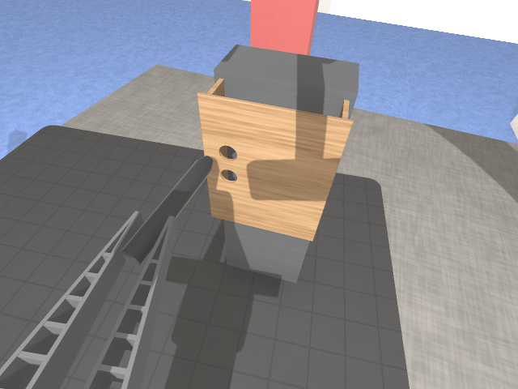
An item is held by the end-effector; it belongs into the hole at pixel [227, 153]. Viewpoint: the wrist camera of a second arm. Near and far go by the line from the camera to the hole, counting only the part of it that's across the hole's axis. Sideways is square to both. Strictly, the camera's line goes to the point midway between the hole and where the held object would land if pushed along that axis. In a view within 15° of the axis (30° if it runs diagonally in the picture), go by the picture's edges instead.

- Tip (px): (208, 159)
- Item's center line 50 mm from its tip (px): (161, 219)
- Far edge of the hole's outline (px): (224, 159)
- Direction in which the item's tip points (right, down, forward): [0.38, -0.69, 0.61]
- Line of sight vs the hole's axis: 43.0°
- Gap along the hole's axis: 7 mm
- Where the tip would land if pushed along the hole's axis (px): (212, 152)
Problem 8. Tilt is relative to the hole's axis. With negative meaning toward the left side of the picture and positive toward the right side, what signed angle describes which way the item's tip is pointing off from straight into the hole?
+5.6°
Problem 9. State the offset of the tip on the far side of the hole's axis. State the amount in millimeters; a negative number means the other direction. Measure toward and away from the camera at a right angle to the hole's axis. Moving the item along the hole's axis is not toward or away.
6
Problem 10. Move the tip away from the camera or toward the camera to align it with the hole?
Toward
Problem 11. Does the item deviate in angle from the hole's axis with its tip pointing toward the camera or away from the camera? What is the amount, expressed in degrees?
Toward, 5.4°
